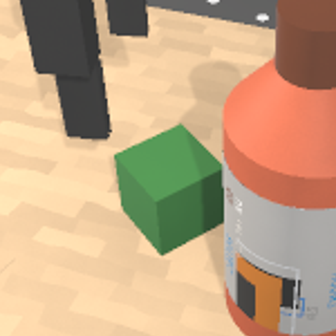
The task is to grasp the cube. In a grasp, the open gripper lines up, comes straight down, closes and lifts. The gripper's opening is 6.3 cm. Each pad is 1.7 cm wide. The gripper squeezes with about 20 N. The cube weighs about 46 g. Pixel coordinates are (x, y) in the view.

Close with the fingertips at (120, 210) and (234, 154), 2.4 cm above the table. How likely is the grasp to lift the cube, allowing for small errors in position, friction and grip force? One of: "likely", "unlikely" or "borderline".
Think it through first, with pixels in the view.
Way in: clear.
The fingers overlap it by 1.3 cm from their tips.
Width at the pads: 3.7 cm
Once gripped, the pads press on it head-on.
Weight: about 46 g
Center of mass: (171, 189), 0.3 cm horizontally from the middle of where it's gripped
The pads can hold that.
Answer: likely
